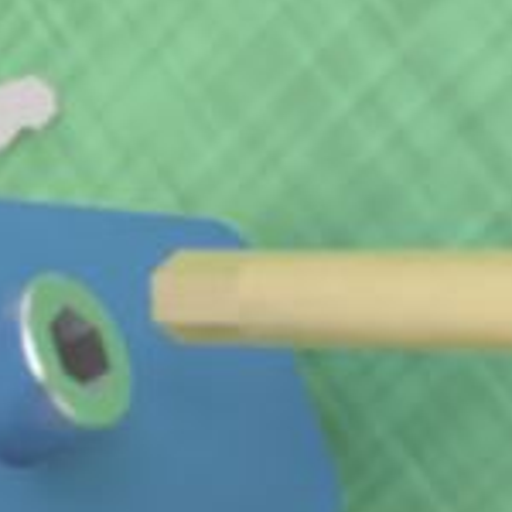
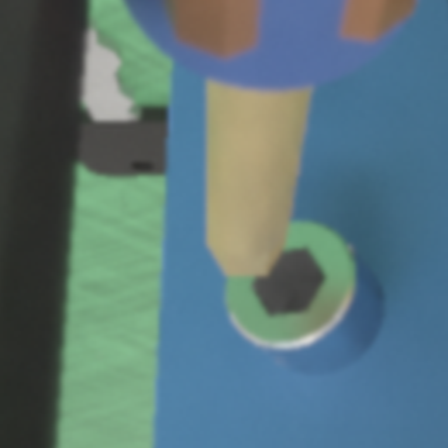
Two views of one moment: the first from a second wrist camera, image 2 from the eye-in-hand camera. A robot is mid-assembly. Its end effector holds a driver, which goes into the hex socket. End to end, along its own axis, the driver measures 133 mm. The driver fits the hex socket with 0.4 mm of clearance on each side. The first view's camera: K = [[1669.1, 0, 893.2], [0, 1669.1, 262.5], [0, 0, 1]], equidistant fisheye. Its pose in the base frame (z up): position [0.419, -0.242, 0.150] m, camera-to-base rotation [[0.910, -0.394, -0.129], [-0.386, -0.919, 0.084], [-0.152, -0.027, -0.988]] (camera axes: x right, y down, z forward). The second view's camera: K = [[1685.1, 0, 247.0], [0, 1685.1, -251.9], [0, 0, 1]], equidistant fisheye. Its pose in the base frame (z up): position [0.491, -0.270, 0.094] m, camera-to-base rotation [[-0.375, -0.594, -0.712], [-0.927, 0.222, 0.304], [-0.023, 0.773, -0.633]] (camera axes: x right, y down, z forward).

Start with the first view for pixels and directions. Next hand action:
Swing the driver's tail end 20 degrees toward the top of the picture and 14 degrees away from the viewer, pivoting on its tip. Then guide it straight in.
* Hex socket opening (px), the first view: (80, 348)
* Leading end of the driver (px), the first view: (174, 297)
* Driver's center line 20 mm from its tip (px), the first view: (363, 299)
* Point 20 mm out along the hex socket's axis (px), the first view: (255, 258)
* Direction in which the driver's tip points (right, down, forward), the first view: [-0.96, 0.00, 0.28]
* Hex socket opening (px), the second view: (288, 281)
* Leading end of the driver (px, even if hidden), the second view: (246, 245)
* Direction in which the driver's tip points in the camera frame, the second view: [-0.02, 0.53, 0.85]
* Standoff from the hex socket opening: 11.3 mm
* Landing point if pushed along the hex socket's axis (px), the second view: (286, 283)
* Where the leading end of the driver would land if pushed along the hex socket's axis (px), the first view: (78, 346)
